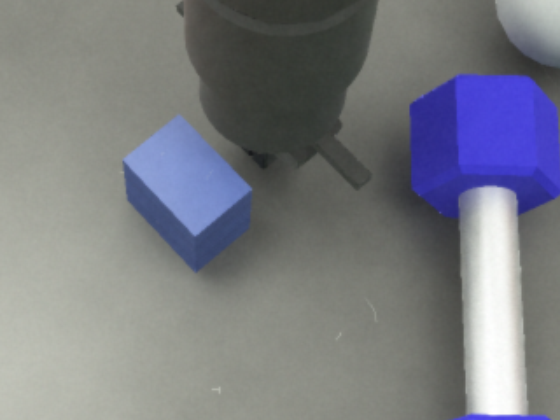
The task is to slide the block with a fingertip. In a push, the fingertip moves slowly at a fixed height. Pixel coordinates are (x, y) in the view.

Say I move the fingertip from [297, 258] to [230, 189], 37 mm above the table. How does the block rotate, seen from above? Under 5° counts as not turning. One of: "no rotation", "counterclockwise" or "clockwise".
counterclockwise
